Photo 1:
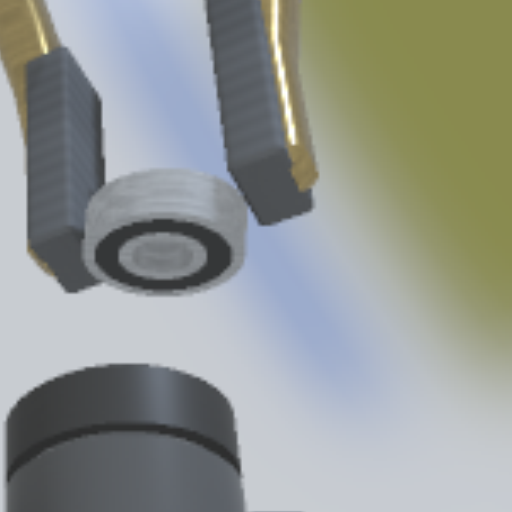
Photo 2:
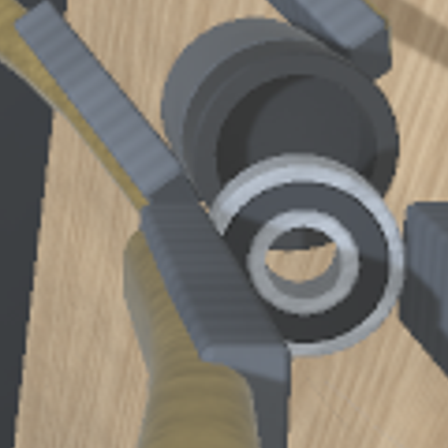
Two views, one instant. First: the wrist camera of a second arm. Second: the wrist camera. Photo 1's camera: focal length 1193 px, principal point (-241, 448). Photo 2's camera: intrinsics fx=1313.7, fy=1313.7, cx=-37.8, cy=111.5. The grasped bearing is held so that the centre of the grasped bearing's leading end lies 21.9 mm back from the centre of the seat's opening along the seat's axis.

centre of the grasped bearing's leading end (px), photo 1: (162, 256)
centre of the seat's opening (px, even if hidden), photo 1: (116, 426)
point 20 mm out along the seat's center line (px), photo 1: (107, 271)
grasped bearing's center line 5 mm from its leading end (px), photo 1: (165, 217)
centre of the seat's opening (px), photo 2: (296, 153)
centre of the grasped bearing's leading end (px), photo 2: (298, 246)
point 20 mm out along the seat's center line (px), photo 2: (351, 210)
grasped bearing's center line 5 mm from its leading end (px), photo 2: (302, 261)
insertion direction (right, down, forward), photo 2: [0.00, -0.22, 0.97]
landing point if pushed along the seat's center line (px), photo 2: (246, 178)
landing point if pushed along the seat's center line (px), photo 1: (177, 425)
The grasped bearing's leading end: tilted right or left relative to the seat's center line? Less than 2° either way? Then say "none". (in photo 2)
right
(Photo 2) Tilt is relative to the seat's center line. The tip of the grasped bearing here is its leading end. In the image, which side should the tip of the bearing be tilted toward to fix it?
Left
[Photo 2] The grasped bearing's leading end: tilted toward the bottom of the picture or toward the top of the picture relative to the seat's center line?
down
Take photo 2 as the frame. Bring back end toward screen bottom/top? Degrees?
Toward screen bottom, 5°
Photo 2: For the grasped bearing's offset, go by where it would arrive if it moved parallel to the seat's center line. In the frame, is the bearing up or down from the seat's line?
It's down from the line in the frame.
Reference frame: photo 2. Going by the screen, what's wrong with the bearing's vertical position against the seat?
It's low
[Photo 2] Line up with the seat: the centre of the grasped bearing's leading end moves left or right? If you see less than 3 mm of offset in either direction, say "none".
right
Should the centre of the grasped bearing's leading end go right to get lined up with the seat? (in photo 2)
yes
